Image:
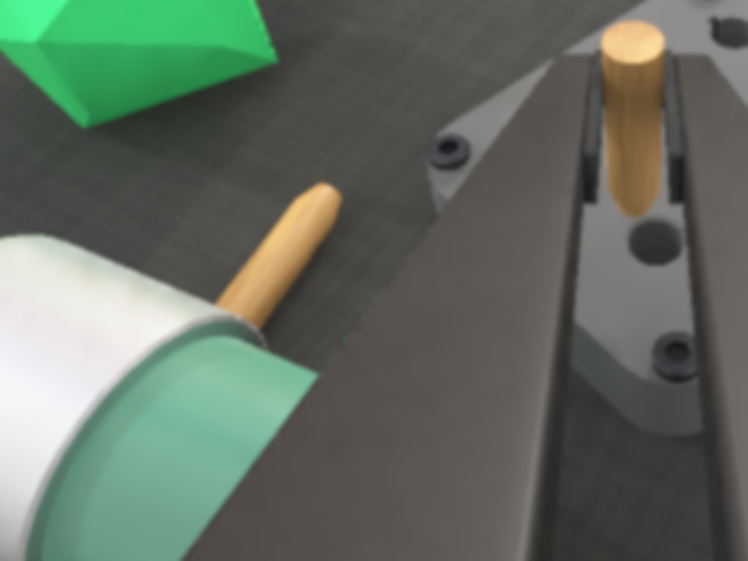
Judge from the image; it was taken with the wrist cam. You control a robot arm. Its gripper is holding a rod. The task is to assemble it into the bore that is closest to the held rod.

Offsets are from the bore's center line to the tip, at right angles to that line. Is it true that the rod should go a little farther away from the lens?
Yes

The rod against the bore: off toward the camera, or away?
toward the camera

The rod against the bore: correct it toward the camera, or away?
away

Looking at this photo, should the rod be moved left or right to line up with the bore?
It should be moved right.

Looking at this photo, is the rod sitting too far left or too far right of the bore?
It's sitting too far left.
